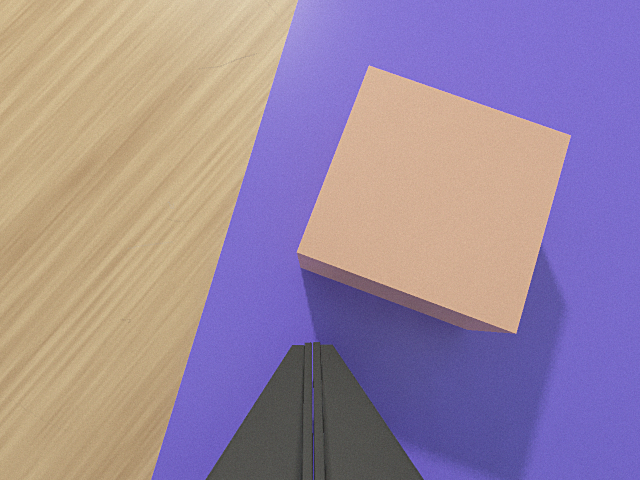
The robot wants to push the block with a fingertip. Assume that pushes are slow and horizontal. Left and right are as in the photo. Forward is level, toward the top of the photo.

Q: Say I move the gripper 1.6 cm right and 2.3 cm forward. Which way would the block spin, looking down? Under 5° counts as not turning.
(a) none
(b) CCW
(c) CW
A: a

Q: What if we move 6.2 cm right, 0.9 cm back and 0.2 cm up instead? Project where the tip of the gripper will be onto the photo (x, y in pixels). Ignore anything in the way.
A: (612, 418)

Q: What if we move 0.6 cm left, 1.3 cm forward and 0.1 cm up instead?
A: (287, 315)
